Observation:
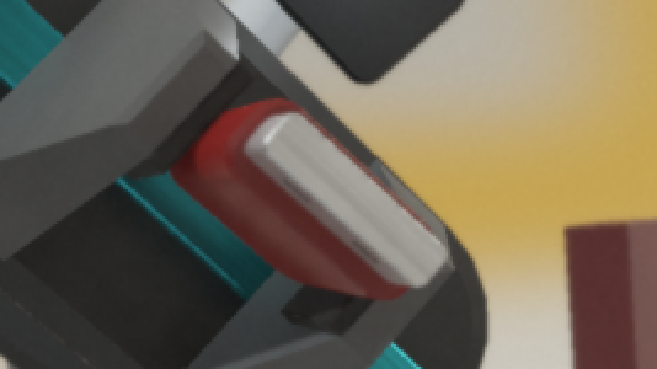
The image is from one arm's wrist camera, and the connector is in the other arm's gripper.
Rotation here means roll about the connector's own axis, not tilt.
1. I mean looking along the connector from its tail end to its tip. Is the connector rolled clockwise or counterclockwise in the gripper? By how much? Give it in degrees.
2° clockwise
